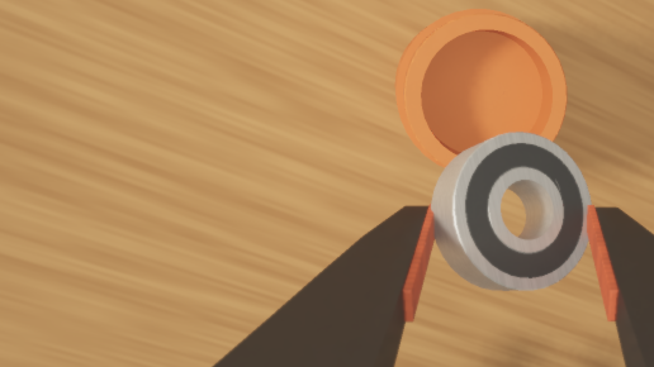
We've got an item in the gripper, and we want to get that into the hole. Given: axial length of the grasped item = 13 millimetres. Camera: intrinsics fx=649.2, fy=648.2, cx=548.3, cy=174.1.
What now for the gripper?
Tilt the item's rear end 18 degrees to the left and 18 degrees toward the bottom of the picture, pivoting on its leading end. Move the item 1.6 mm to the right and 27.1 mm toward the top of the picture. Then guide it straight in.

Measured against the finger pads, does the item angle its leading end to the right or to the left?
left

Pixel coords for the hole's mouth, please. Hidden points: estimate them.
[488, 97]

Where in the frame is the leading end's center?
[501, 215]

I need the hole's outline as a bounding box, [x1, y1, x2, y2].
[421, 29, 552, 162]

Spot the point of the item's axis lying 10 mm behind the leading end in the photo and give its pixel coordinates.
[520, 211]

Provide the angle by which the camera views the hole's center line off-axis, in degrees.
9

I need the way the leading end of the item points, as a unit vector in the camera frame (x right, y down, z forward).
[-0.52, 0.16, 0.84]

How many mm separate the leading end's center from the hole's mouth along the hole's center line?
Can't tell exactly from nearly end-on: roughly 16 to 36 mm. A side view would help.

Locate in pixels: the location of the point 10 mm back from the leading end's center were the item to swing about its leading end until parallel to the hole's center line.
[508, 225]

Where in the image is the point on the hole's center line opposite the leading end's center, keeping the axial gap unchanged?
[506, 105]

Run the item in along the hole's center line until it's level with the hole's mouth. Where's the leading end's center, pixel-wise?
[484, 191]

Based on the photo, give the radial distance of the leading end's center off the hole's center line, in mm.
27.1
